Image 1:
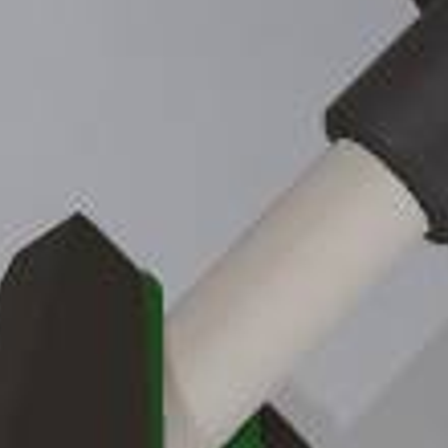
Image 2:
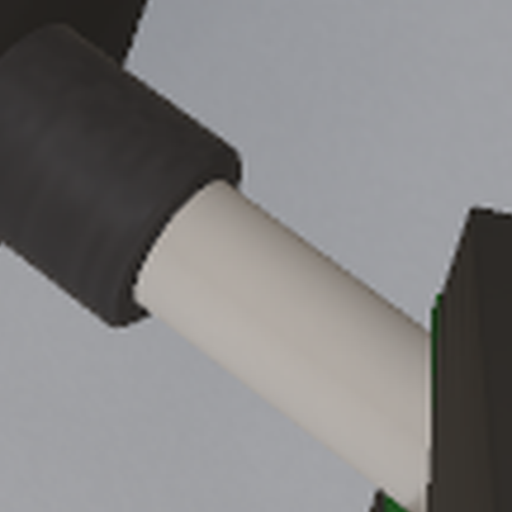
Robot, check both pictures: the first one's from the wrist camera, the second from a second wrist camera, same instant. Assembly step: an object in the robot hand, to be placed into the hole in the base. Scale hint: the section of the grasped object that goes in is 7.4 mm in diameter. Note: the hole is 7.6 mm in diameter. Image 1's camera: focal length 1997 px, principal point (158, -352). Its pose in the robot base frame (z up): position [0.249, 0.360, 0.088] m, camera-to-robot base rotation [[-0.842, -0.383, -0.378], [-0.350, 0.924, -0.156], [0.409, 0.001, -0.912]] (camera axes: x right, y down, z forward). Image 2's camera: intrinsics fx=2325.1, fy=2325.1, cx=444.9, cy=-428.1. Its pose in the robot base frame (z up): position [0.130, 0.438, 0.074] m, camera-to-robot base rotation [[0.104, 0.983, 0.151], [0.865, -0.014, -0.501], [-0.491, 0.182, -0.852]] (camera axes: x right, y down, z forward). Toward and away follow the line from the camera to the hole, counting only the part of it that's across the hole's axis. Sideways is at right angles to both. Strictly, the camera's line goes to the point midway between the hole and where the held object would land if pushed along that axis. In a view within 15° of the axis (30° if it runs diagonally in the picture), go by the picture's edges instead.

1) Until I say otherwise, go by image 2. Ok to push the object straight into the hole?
Yes. It's lined up and straight, so guide it straight in.
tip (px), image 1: (383, 184)
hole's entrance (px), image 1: (383, 181)
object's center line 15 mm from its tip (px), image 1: (203, 368)
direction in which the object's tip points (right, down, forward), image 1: [0.72, -0.61, 0.32]
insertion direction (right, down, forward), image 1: [0.72, -0.62, 0.32]
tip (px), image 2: (182, 242)
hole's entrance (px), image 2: (180, 241)
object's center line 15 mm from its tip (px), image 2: (415, 417)
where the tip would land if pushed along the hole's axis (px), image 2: (180, 240)
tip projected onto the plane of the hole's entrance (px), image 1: (385, 182)

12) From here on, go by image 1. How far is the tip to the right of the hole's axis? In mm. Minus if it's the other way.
0.1

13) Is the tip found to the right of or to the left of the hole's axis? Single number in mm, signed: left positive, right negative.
-0.1
